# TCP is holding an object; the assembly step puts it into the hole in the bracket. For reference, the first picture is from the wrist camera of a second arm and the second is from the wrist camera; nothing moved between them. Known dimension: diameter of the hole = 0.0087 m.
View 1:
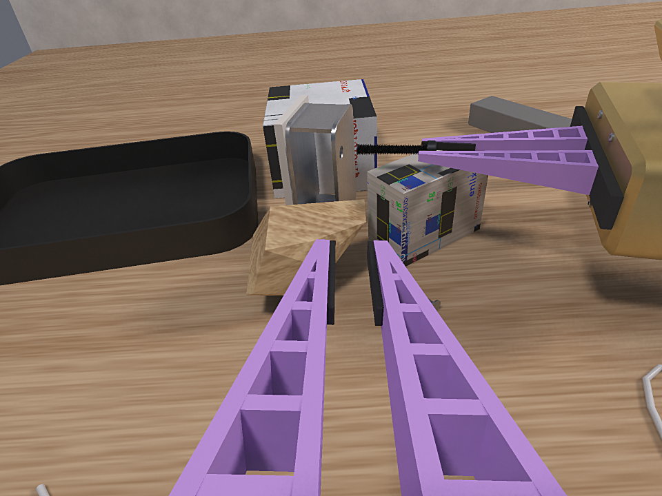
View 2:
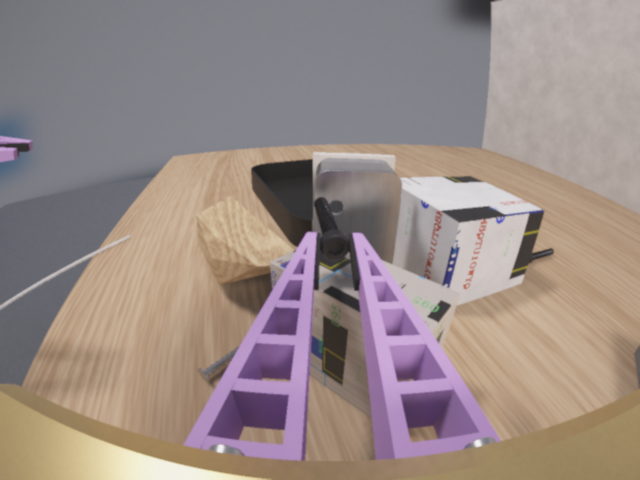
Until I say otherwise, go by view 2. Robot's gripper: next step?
Tilt the object's tail end 8° to the left, pivoting on its tip. Move the object 9 mm to the right and 8 mm away from the viewer. Then guide it straight in.
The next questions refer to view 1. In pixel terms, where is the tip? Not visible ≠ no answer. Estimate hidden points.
(356,149)
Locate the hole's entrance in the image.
(341,152)
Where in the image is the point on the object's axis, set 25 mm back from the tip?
(393,149)
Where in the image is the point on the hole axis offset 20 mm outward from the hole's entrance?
(368,153)
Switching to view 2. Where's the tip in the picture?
(320,203)
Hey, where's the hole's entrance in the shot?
(336,207)
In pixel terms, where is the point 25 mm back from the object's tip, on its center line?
(326,221)
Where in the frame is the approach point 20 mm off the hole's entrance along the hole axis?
(337,220)
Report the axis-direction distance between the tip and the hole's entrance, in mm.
14
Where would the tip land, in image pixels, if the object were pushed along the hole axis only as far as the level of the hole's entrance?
(321,195)
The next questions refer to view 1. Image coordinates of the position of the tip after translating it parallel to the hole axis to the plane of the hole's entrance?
(337,148)
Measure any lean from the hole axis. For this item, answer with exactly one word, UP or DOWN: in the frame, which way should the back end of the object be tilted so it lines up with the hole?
DOWN
